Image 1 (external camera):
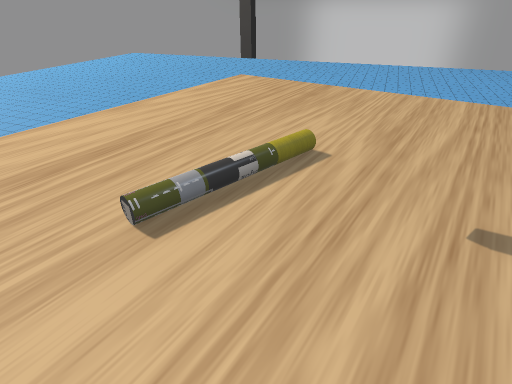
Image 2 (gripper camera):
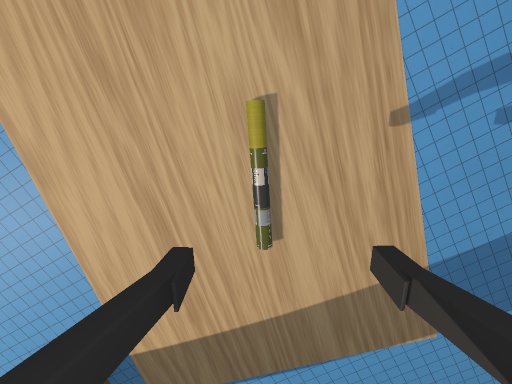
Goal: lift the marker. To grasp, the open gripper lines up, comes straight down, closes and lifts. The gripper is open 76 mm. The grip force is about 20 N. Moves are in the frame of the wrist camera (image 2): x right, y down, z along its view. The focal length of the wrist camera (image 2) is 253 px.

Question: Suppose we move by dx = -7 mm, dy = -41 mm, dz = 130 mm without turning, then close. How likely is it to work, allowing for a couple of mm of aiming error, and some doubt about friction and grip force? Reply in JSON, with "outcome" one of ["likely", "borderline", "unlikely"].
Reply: {"outcome": "borderline"}
